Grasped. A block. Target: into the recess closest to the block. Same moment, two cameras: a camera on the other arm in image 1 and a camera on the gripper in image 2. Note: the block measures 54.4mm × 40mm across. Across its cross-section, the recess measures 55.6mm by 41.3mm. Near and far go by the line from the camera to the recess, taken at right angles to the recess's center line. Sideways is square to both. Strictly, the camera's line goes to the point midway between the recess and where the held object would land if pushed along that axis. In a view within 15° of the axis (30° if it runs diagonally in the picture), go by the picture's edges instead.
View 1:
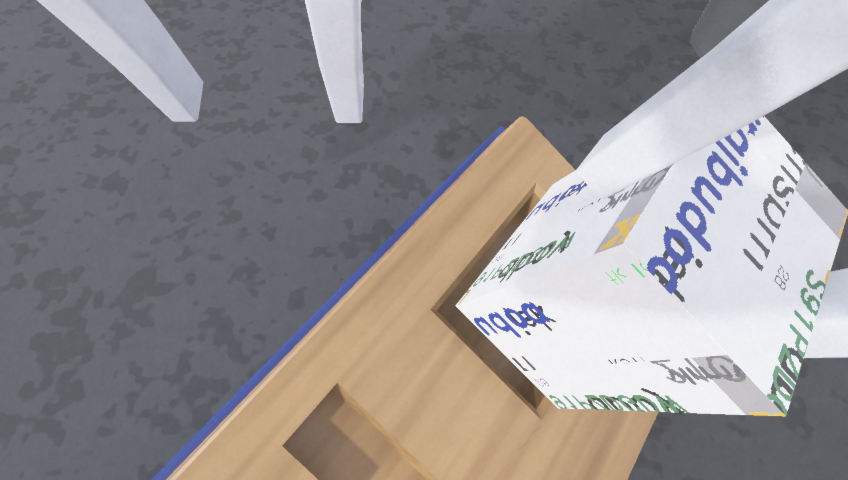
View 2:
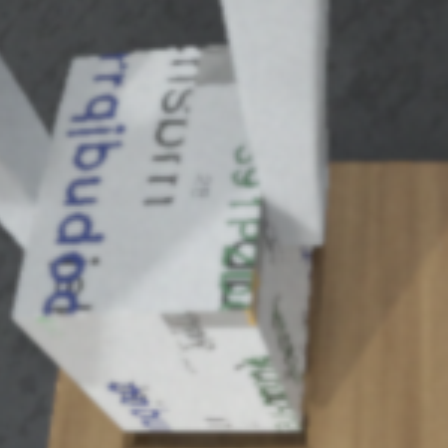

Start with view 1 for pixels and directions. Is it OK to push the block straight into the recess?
Yes. It's lined up and straight, so slide it straight in.
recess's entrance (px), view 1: (538, 291)
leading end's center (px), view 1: (554, 287)
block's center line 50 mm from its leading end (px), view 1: (706, 239)
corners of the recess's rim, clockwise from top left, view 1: (537, 190), (620, 277), (540, 410), (439, 309)
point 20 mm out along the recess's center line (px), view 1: (582, 277)
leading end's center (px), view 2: (220, 316)
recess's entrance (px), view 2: (226, 329)
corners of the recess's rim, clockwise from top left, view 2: (157, 231), (318, 226), (306, 443), (130, 442)
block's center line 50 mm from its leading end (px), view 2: (163, 199)
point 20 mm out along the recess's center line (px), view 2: (207, 292)
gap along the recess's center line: 7.6 mm
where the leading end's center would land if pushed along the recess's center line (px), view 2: (227, 329)
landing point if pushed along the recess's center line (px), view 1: (539, 292)
